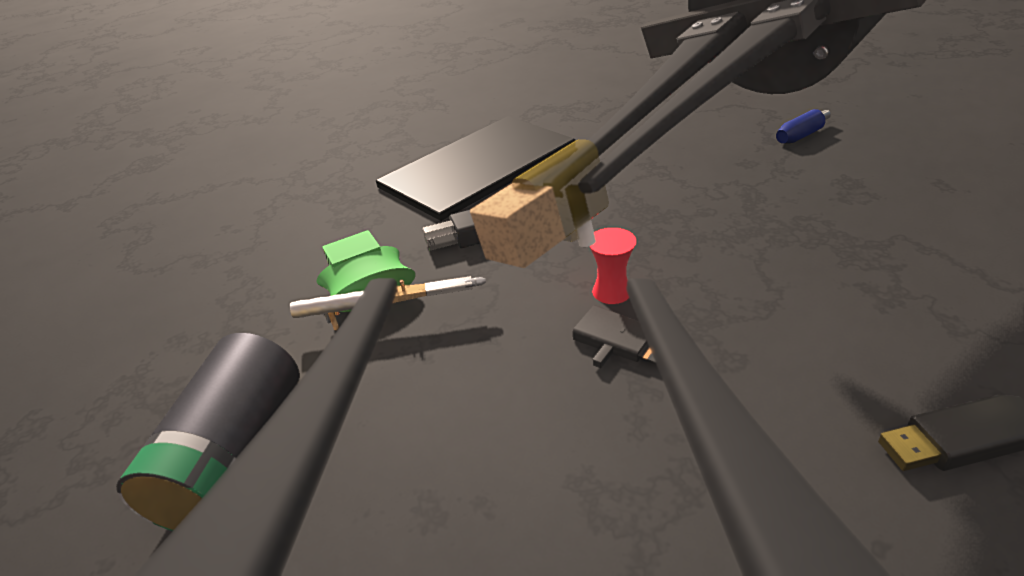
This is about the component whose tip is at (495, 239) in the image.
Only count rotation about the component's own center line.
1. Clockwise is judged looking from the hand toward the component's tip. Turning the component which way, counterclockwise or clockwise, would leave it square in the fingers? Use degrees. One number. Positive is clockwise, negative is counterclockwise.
5
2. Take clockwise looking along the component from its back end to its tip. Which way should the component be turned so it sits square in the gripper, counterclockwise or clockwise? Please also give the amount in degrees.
clockwise, 5°
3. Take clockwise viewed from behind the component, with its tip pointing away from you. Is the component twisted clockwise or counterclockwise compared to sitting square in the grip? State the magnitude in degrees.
counterclockwise, 5°
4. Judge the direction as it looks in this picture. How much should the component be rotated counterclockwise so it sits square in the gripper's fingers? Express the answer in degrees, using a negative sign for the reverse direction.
5
